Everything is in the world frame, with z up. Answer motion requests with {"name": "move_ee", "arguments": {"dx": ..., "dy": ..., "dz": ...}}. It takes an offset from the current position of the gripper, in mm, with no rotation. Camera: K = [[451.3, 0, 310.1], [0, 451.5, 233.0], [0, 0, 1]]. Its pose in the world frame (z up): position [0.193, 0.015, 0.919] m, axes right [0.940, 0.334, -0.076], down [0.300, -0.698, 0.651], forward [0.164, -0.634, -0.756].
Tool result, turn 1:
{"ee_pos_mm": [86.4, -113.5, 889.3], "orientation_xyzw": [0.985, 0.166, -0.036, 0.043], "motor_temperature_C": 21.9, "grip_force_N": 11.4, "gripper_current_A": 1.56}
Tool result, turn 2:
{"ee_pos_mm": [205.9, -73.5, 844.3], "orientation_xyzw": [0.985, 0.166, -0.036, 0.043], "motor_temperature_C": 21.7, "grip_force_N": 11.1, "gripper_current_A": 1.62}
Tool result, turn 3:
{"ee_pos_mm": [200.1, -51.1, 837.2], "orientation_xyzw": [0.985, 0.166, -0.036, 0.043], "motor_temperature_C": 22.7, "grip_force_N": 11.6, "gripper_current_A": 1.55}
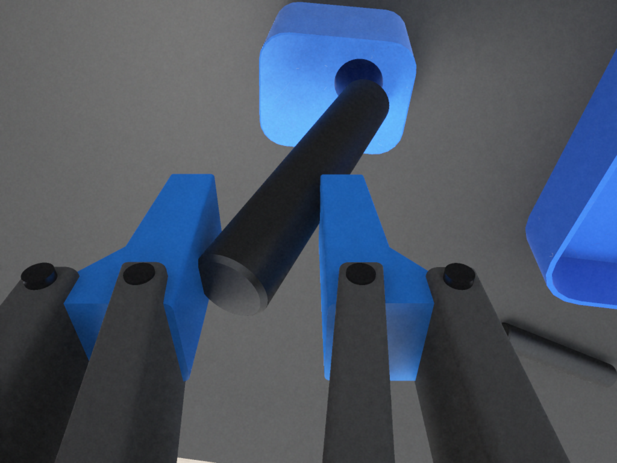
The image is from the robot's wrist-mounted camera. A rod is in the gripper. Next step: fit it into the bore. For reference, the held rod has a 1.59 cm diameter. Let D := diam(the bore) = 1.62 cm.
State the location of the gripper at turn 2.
[205.9, -73.5, 844.3]
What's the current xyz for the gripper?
[200.1, -51.1, 837.2]
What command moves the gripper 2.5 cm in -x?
{"name": "move_ee", "arguments": {"dx": -25.0, "dy": 0.0, "dz": 0.0}}
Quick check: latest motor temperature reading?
22.7 C
